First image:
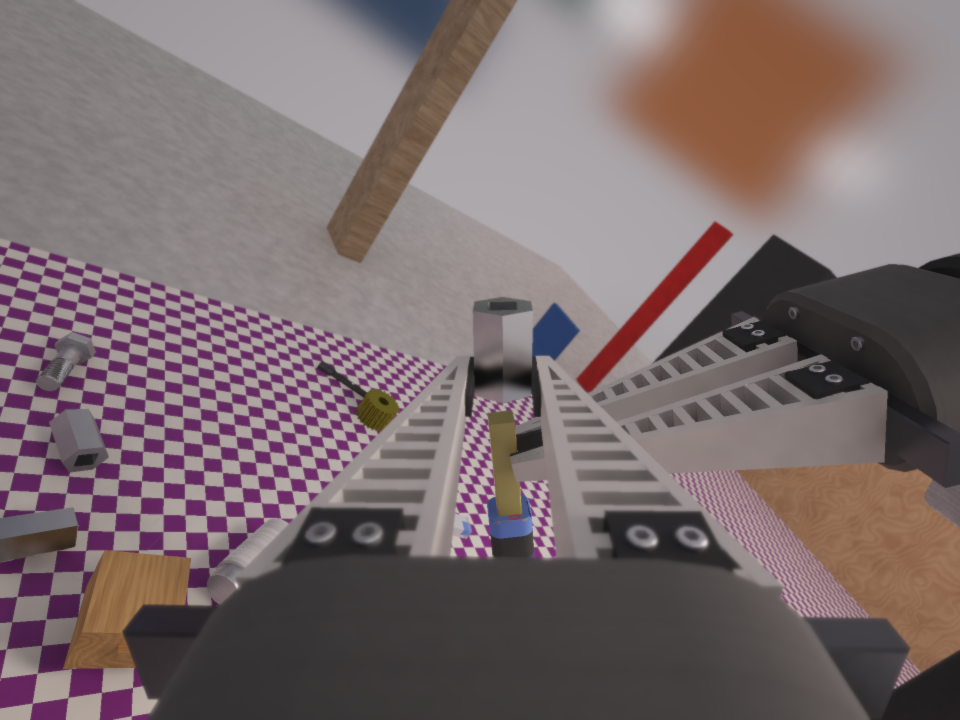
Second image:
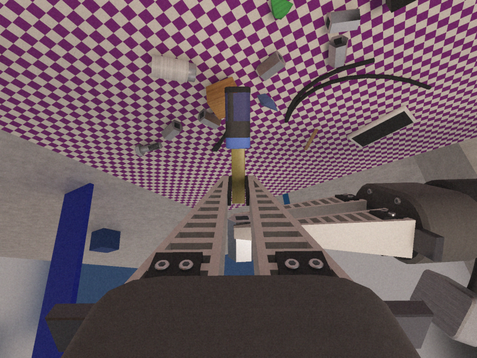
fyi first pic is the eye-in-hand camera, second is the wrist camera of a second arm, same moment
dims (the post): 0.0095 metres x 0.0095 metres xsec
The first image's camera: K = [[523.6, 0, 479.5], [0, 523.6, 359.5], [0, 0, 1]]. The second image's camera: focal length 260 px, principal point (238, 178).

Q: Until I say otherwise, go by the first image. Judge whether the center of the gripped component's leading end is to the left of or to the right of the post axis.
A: Right

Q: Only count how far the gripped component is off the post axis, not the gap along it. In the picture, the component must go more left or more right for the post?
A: More left

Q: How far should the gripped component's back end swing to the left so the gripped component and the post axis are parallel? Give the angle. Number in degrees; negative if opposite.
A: 4

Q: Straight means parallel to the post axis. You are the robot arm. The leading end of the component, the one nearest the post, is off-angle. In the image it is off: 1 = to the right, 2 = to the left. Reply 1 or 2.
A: 2

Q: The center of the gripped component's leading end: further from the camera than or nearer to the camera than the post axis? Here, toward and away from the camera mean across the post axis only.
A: Nearer

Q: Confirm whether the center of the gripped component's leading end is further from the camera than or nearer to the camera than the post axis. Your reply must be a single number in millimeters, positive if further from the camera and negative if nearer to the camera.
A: -2.5

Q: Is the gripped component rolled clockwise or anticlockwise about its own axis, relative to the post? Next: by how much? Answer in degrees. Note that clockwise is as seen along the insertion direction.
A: 6° clockwise

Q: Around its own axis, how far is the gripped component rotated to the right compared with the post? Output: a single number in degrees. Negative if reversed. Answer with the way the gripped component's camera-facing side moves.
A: -6

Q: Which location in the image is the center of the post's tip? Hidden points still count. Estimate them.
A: (500, 417)

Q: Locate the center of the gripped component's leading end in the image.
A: (502, 389)

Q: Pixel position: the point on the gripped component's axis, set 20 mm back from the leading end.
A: (502, 336)

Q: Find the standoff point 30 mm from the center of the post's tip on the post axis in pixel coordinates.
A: (494, 341)

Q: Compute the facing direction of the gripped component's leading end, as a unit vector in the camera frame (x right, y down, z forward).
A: [0.02, 0.93, 0.38]

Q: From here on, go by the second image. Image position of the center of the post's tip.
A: (238, 201)

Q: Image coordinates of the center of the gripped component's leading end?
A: (242, 217)

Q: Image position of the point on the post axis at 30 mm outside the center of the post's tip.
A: (238, 238)

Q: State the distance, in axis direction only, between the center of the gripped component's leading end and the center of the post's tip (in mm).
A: 12.5

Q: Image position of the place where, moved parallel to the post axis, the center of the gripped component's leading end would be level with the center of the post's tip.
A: (242, 202)

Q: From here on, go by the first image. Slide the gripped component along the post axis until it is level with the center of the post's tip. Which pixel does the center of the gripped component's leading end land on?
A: (505, 420)

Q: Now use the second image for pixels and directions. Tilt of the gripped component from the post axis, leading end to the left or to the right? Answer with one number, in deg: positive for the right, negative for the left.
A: 0
